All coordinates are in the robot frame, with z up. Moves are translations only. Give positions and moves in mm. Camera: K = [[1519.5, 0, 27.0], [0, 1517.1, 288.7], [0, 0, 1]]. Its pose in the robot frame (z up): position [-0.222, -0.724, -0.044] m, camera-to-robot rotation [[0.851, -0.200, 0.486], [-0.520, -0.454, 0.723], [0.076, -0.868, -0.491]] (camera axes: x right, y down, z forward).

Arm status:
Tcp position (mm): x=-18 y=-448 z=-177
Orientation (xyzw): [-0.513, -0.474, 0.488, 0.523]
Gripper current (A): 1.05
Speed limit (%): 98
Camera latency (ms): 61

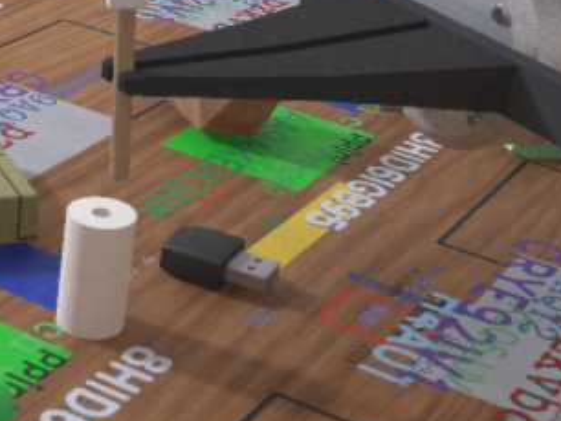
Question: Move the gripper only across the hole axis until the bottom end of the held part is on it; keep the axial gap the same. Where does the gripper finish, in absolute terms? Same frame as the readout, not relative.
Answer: x=-22 y=-448 z=-177
